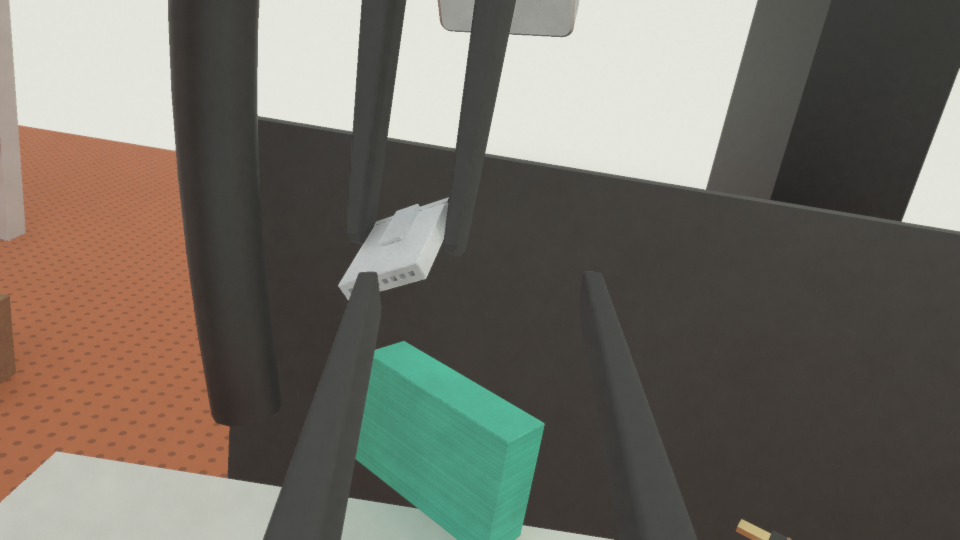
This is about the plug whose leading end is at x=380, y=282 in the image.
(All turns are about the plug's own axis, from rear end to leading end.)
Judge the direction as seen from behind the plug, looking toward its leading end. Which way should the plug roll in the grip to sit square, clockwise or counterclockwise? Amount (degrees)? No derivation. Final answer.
Counterclockwise, 25 deg
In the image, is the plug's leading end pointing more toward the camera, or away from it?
Toward
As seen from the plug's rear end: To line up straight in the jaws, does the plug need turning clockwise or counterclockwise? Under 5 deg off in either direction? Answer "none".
Counterclockwise
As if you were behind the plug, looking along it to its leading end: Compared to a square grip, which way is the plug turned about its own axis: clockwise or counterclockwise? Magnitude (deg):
Clockwise, 25 deg
